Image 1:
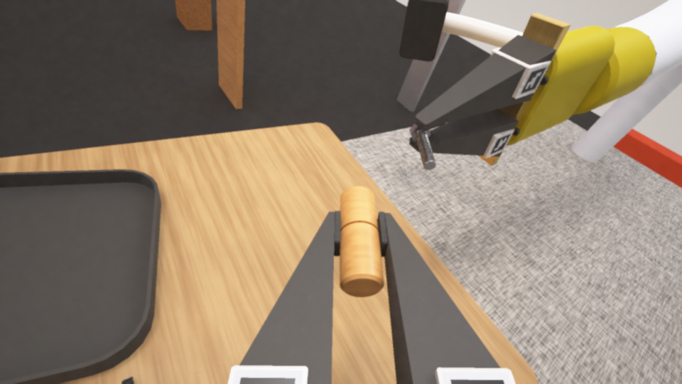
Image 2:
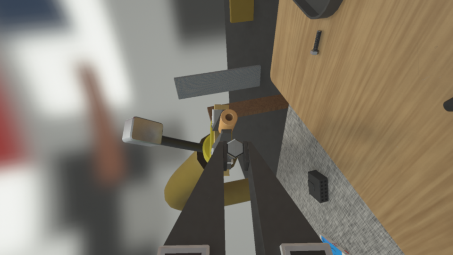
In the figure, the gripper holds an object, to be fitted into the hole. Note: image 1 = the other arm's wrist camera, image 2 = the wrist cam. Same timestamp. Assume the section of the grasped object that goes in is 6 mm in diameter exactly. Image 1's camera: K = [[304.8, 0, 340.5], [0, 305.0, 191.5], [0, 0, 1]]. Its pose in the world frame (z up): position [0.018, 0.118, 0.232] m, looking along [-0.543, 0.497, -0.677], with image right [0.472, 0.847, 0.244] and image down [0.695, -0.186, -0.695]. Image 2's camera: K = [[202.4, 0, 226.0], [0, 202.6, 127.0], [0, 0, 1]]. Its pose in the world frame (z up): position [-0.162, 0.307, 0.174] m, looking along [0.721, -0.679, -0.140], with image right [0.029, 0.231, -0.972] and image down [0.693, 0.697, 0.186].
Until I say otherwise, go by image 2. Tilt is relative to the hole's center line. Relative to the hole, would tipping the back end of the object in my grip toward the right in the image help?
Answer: Yes
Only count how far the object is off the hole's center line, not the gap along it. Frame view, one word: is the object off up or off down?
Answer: down
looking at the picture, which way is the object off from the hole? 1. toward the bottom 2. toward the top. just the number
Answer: 1
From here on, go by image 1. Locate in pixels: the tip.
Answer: [430, 165]
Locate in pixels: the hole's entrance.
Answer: [357, 198]
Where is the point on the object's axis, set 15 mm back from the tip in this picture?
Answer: [424, 145]
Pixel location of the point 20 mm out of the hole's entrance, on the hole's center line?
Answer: [355, 167]
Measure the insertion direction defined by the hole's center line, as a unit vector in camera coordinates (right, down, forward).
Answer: [0.00, 0.70, -0.71]
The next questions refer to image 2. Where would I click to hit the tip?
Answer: [231, 155]
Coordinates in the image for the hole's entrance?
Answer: [229, 117]
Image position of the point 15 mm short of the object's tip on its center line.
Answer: [233, 151]
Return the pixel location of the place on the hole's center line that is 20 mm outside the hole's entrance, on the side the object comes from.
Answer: [231, 108]
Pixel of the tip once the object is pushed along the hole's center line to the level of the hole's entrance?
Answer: [228, 158]
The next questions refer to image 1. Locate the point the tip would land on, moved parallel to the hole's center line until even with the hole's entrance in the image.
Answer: [440, 198]
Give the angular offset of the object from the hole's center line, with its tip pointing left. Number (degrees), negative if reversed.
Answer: 1
